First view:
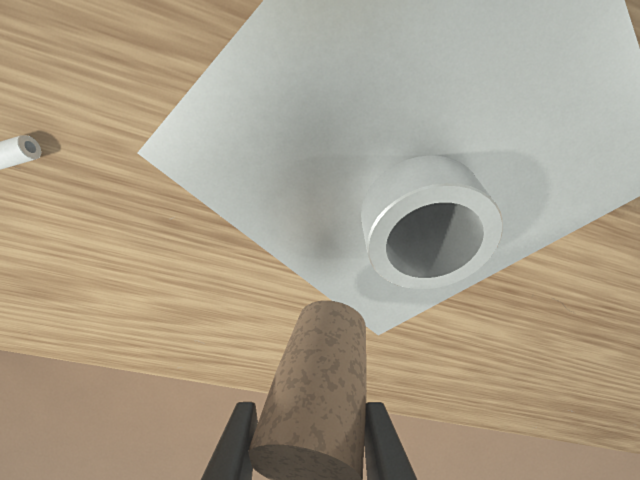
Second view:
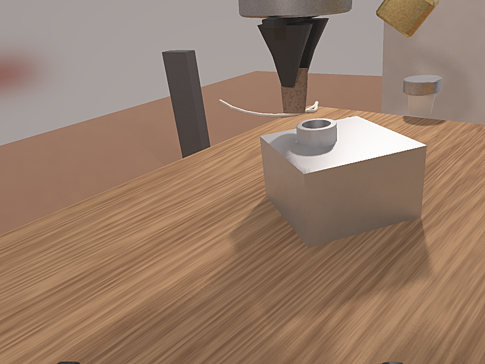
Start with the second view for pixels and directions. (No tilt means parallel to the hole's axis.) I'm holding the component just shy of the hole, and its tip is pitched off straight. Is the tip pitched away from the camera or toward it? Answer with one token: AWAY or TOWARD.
TOWARD

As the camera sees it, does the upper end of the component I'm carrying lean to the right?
Yes

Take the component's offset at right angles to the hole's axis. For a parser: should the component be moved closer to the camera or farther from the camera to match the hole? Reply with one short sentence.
It should be moved closer to the camera.

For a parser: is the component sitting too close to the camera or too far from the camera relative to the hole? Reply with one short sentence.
It is too far from the camera.

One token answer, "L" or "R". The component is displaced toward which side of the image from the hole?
L
